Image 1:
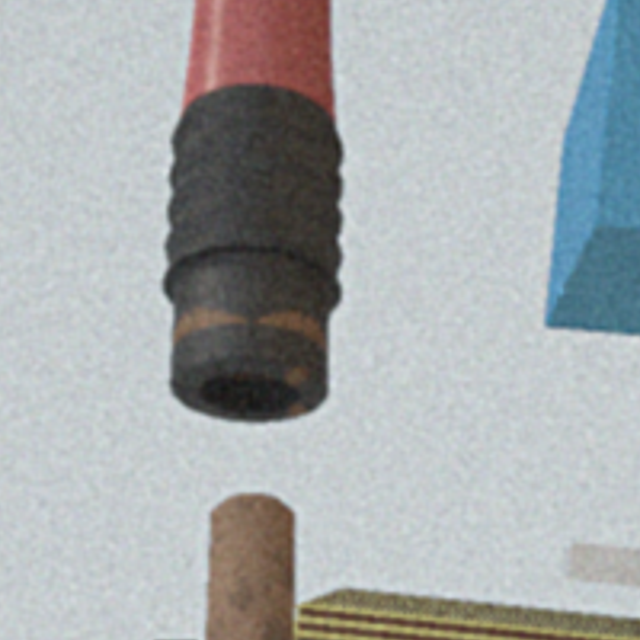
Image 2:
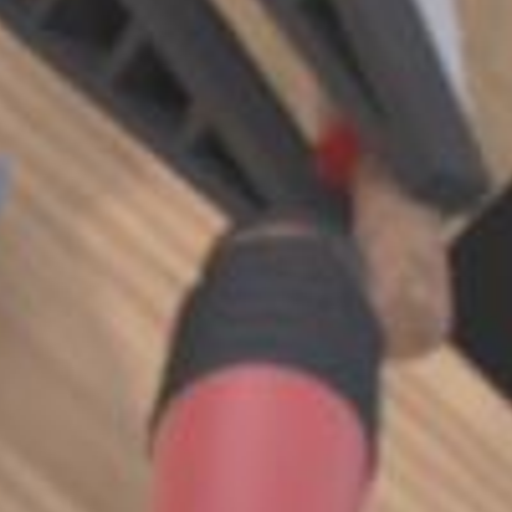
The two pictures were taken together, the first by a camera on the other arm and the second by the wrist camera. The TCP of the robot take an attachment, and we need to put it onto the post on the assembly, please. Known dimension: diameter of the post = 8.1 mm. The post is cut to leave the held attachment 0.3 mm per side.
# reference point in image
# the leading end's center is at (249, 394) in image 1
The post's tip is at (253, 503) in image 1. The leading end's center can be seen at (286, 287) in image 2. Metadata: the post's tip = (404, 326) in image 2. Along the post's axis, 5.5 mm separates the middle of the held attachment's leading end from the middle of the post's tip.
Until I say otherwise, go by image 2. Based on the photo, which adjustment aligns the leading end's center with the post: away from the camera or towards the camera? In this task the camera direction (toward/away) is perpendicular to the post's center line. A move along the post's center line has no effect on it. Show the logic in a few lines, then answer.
Image 2: leading end at (286, 287), post at (404, 326)
Image 1: leading end at (249, 394), post at (253, 503)
Let g be the gap along the axis, d the offset away from image 2's camera, and s the offset to the right in image 2
s ≈ -9.6 mm
In image 2 it looks -3.7 mm out along the axis: 0.49 g + 0.87 d + 0.05 s = -3.7
In image 1 it looks 9.4 mm out along the axis: 0.93 g - 0.19 d - 0.3 s = 9.4
Solving: g = 5.6 mm, d = -6.9 mm
So: Away
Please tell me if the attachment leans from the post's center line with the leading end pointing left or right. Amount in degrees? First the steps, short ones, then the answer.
Leading end at (286, 287)
30 mm back along its center line: (256, 492)
If it were straight, that would be at (276, 500)
The difference has a component of 19.4 px left
At about 15.01 px/mm, that's 19.4 / 15.01 = 1.3 mm
Its tail end leans asin(1.3 / 30) = 2° that way, so its leading end points right
So: 2° right
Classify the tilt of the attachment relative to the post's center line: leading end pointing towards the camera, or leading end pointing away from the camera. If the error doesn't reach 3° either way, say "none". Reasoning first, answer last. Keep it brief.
Leading end at (286, 287)
30 mm back along its center line: (256, 492)
If it were straight, that would be at (276, 500)
The difference has a component of 7.8 px towards the camera
At about 12.42 px/mm, that's 7.8 / 12.42 = 0.6 mm
Its tail end leans asin(0.6 / 30) = 1° that way, so its leading end points away from the camera
So: none
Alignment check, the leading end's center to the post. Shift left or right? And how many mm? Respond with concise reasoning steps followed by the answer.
Leading end at (286, 287), post at (404, 326)
Gap along the axis ≈ 5.5 mm
Pushed straight on, it lands at (287, 255)
Its miss has a component of 116.2 px left
Scale that way ≈ 12.05 px/mm
Offset = 116.2 / 12.05 = 9.6 mm
So: 9.6 mm right
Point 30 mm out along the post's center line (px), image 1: (261, 230)
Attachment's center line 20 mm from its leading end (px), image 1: (256, 192)
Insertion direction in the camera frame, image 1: [0.00, 0.95, -0.33]
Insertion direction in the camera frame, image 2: [-0.01, -0.59, 0.81]
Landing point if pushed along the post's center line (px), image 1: (247, 453)
